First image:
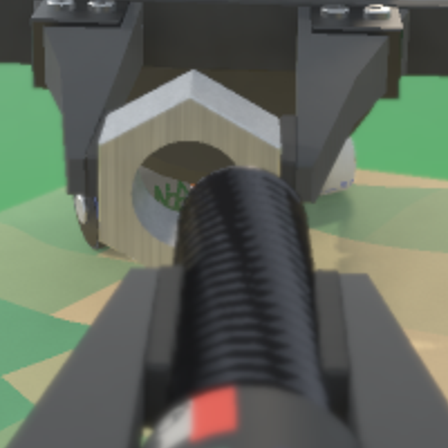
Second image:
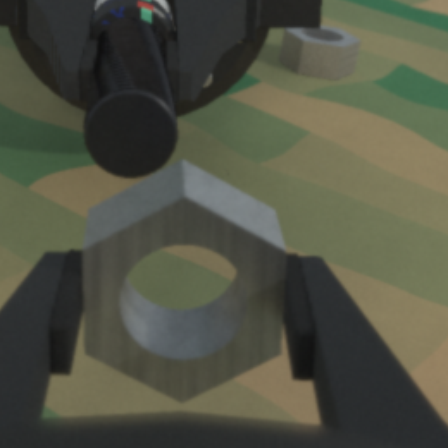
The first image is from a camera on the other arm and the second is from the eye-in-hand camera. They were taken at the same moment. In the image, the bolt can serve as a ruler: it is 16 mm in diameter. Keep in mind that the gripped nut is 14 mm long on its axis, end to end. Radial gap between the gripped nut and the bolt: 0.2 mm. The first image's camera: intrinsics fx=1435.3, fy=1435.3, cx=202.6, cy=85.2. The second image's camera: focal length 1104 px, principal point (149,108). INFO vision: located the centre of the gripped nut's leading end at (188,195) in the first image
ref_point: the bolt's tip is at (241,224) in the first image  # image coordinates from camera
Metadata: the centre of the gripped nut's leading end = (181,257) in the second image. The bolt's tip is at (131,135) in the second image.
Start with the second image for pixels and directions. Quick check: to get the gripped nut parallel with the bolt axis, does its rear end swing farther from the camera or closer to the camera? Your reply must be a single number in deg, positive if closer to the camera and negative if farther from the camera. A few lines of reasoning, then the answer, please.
If it were straight, the gripped nut would be seen about 25° from end-on
It's seen about 25° from end-on
Its rear end leans 25 - 25 = 0°
Answer: 0

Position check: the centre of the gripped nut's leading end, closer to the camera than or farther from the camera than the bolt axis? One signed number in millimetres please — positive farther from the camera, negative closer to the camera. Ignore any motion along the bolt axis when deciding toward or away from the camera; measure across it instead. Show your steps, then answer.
The second image: leading end at (181,257), bolt at (131,135)
The first image: leading end at (188,195), bolt at (241,224)
Let g be the gap along the axis, d the offset away from the second image's camera, and s the offset to the right in the second image
s ≈ 6.5 mm
In the second image it looks 17.1 mm out along the axis: 0.31 g + 0.95 d - 0.05 s = 17.1
In the first image it looks 4.4 mm out along the axis: 0.38 g - 0.92 d + 0.1 s = 4.4
Solving: g = 30.3 mm, d = 8.4 mm
Answer: +8.4
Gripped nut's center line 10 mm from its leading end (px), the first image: (191,171)
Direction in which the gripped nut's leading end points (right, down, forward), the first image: [-0.03, 0.28, -0.96]
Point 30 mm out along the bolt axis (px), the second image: (131,203)
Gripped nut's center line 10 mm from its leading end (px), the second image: (182,290)
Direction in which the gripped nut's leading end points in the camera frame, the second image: [0.00, -0.30, 0.95]
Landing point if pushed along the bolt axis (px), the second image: (173,181)
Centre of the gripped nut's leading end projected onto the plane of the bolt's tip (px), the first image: (183,285)
